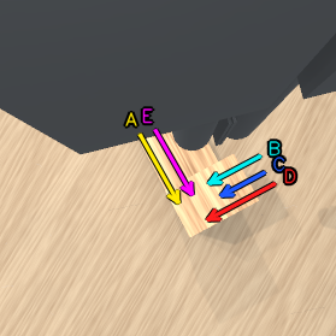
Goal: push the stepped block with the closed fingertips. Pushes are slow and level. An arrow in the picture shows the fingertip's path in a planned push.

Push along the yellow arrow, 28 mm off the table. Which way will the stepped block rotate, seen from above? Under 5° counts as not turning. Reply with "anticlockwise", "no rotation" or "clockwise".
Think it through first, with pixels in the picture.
The push goes from (140, 134) to (178, 202).
In the picture, it goes mostly down.
The center of mass is at (199, 186).
The push's line passes left of the center of mass.
Pushing down, left of the center of mass, turns it counterclockwise.
Answer: anticlockwise
